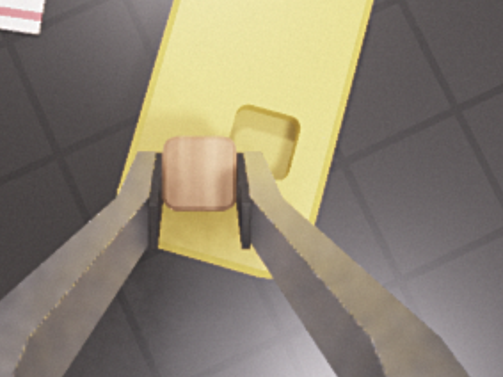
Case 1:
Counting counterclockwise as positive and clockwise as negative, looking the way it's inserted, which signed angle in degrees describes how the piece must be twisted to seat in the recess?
-16°
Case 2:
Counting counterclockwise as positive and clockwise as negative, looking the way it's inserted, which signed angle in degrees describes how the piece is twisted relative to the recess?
16°
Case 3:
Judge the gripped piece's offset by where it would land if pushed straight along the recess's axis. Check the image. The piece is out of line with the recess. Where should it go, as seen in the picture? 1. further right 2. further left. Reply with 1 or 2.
1
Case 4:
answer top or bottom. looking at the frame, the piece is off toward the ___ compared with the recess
bottom
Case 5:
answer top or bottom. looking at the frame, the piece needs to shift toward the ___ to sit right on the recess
top
